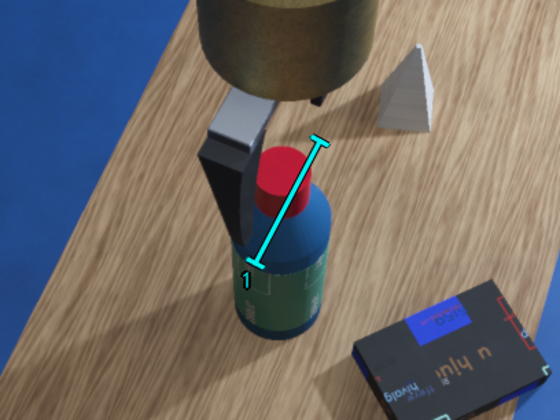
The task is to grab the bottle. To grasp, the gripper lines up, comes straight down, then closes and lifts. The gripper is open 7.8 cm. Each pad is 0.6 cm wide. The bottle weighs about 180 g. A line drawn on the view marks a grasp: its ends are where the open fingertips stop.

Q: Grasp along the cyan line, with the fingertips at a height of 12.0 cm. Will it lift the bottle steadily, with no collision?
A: Yes
